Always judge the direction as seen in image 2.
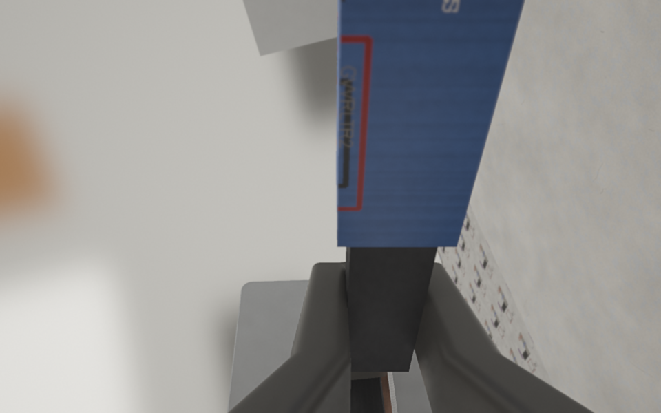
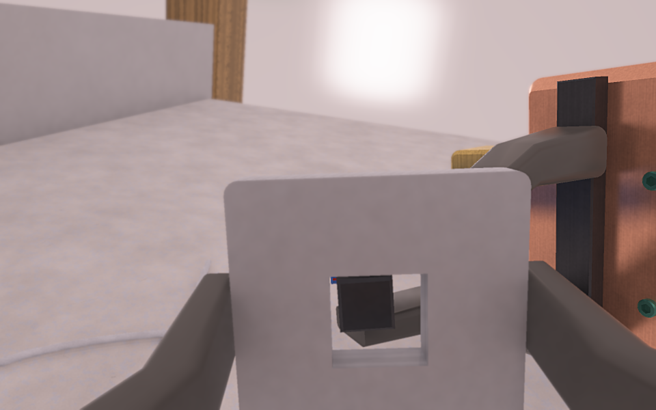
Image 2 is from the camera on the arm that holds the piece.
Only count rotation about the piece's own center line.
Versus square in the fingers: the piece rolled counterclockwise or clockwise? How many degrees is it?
0 degrees
